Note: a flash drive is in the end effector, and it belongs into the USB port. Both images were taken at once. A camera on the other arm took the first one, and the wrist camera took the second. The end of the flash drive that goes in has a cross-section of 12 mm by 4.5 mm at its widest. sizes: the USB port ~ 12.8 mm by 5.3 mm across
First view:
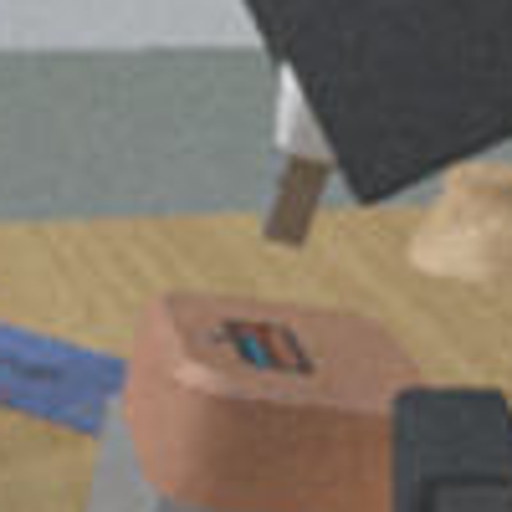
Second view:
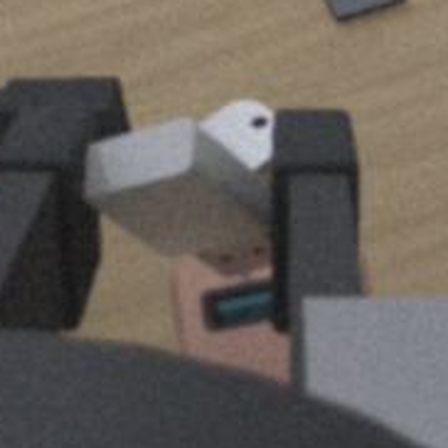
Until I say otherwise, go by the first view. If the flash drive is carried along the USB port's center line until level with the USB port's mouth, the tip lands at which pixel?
(259,334)
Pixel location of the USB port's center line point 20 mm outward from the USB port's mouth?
(304,159)
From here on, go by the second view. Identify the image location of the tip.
(261,255)
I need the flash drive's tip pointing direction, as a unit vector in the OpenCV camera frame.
[0.47, 0.55, 0.70]
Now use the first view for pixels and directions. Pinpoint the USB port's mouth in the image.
(266,345)
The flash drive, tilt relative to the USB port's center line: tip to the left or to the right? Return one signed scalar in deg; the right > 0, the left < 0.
-6
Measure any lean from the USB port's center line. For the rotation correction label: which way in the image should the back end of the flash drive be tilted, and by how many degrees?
Left, 6°
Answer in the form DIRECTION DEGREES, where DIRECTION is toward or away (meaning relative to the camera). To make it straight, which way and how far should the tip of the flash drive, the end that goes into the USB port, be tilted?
toward 21
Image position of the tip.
(284,211)
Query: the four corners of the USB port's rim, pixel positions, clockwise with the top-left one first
(229,322), (277,328), (305,370), (254,364)
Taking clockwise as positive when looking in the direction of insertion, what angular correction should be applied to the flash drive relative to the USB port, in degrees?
-10°
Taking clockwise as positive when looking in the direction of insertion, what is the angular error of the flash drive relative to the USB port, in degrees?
10°
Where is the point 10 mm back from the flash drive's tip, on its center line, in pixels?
(310,132)
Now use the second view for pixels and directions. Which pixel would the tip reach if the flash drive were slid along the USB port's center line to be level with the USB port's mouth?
(272,298)
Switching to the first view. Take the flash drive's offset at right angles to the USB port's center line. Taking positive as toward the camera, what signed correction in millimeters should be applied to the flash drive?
+3.3 mm
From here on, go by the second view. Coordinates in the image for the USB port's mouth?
(250,303)
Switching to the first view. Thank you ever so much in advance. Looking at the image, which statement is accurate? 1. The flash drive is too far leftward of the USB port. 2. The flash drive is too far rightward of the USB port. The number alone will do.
1
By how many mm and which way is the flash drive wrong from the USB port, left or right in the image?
0.9 mm left
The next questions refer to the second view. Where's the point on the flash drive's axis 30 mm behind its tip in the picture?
(143,165)
